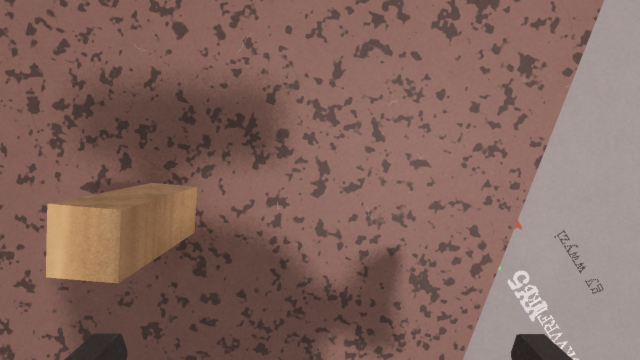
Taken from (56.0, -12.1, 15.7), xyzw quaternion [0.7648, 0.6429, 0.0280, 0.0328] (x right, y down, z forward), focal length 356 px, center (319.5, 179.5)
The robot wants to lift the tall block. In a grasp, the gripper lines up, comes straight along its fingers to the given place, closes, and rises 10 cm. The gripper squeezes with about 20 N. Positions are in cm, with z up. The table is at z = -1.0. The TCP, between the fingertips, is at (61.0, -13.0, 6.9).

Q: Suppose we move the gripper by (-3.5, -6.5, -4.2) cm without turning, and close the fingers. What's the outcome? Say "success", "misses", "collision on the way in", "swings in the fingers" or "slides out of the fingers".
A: success

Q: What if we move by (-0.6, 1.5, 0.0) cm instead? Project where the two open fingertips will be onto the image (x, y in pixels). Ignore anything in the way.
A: (177, 311) and (569, 311)

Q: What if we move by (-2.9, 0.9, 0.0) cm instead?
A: (135, 227) and (535, 227)
